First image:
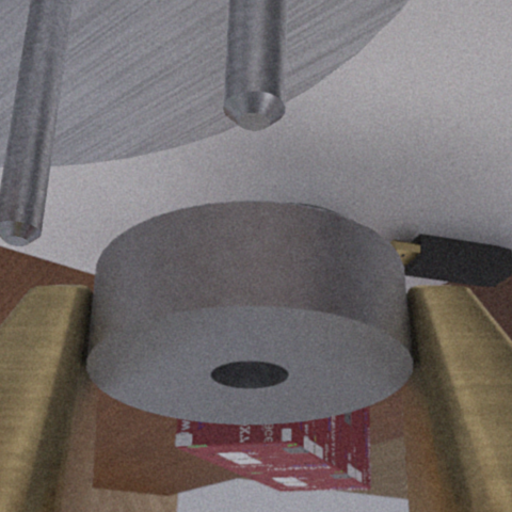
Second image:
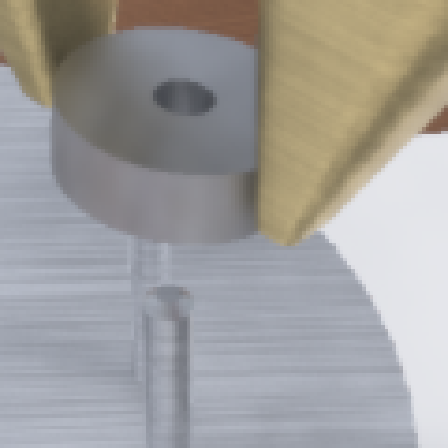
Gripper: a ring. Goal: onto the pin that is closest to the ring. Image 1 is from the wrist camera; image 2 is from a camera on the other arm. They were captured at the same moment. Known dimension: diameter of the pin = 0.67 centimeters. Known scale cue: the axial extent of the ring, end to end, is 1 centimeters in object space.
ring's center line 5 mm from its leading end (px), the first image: (249, 328)
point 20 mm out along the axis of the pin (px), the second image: (168, 166)
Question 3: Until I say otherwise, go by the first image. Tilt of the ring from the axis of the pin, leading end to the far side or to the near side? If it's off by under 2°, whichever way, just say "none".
far side
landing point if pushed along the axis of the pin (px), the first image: (255, 114)
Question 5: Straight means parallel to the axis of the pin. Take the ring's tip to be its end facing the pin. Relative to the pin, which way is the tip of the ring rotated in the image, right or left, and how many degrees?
Left, 2 degrees
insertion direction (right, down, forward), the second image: [-0.08, 0.63, 0.77]
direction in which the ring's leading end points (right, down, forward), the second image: [-0.15, 0.66, 0.73]
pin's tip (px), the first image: (253, 122)
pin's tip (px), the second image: (168, 294)
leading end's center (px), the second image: (177, 168)
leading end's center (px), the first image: (249, 281)
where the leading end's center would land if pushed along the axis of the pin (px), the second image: (176, 289)
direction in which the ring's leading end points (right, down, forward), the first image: [0.00, -0.89, 0.45]
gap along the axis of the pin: 19.0 mm
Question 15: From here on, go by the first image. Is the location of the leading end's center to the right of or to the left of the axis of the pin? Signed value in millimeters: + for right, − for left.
+0.1
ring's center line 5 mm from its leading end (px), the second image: (180, 132)
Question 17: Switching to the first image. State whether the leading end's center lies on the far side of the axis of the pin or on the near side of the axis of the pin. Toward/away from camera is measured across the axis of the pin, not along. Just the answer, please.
near side
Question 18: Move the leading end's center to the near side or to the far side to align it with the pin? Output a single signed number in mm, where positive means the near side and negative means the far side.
-1.4
